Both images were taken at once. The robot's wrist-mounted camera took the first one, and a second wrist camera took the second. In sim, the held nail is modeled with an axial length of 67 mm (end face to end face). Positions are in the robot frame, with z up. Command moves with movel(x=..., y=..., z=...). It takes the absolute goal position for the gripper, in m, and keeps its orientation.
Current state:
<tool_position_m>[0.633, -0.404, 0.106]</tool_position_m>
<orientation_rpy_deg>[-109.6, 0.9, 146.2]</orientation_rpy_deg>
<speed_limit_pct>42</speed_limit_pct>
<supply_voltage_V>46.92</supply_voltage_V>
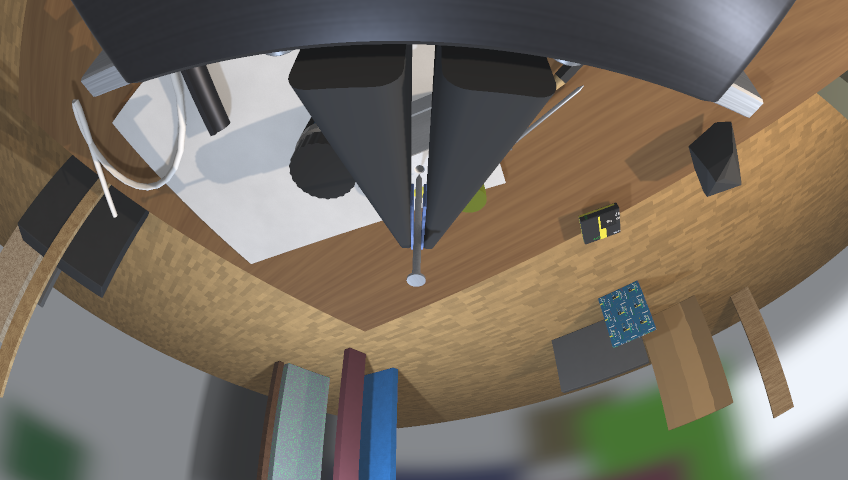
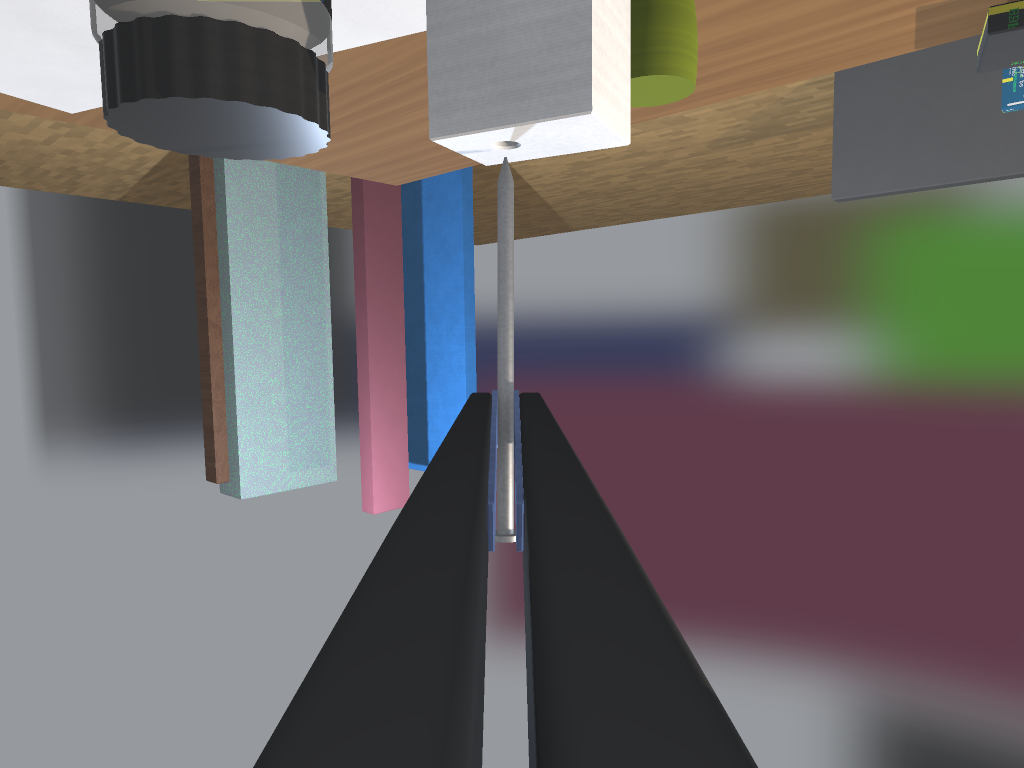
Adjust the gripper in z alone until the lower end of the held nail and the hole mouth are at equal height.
movel(x=0.633, y=-0.404, z=0.105)
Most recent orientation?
[-109.6, 0.9, 146.2]
